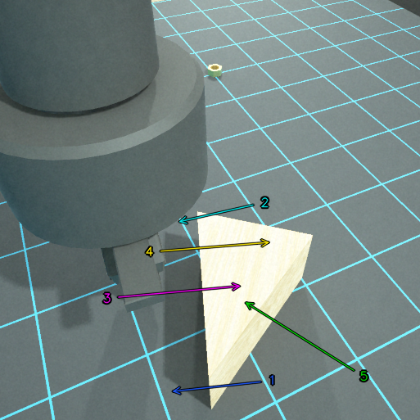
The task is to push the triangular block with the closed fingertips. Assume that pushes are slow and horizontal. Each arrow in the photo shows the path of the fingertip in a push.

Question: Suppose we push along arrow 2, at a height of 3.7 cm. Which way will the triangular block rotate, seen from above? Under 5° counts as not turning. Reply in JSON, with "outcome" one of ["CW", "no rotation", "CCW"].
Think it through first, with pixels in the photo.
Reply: The push goes from (253, 204) to (179, 221).
In the photo, it goes mostly left.
The center of mass is at (240, 287). Projected to the push's height, it's at (241, 269).
The push's line passes above the center of mass.
Pushing left, above the center of mass, turns it counterclockwise.
Answer: {"outcome": "CCW"}
